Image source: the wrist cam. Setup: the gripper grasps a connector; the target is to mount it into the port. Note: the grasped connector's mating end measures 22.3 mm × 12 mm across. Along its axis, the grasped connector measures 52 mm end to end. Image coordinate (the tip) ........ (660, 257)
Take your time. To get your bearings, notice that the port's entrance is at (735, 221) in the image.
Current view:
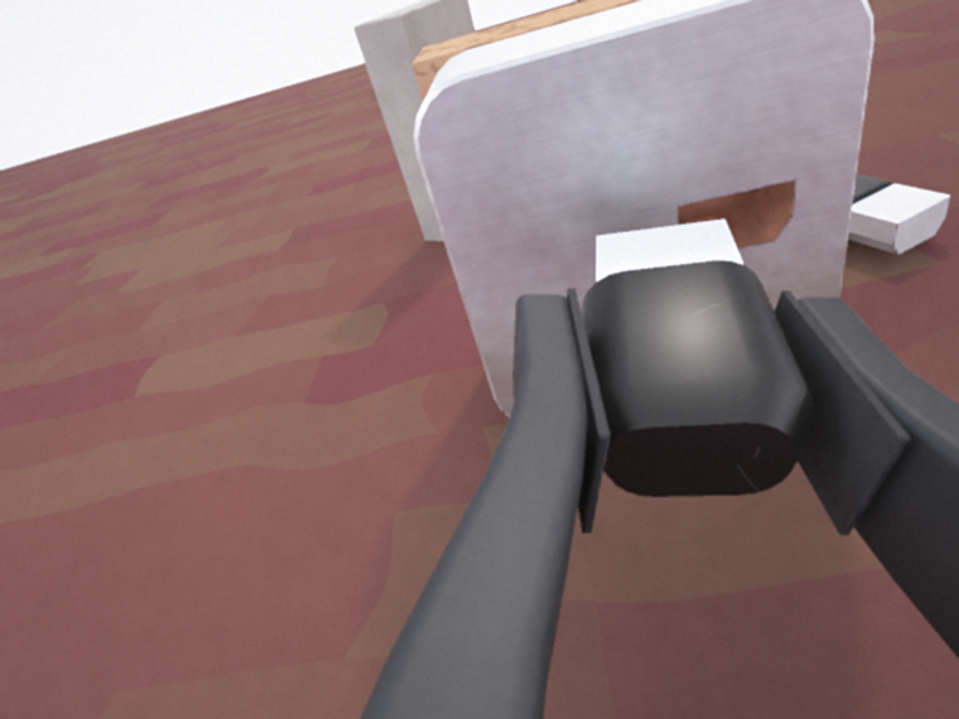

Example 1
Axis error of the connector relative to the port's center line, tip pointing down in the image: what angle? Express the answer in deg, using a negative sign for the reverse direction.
-1

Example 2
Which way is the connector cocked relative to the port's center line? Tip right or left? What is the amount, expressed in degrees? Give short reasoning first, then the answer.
Tip at (660, 257)
50 mm back along its center line: (694, 450)
If it were straight, that would be at (753, 446)
The difference has a component of 55.1 px left
At about 8.51 px/mm, that's 55.1 / 8.51 = 6.5 mm
Its tail end leans asin(6.5 / 50) = 7° that way, so its tip points right
=> right, 7°

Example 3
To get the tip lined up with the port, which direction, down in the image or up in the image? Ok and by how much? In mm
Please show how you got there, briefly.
Tip at (660, 257), port at (735, 221)
Gap along the axis ≈ 14.5 mm
Pushed straight in, it lands at (644, 225)
Its miss has a component of 4.6 px down in the image
Scale that way ≈ 4.73 px/mm
Offset = 4.6 / 4.73 = 1.0 mm
=> up, 1.0 mm
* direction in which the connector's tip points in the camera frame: [0.15, -0.61, 0.78]
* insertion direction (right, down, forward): [0.02, -0.60, 0.80]
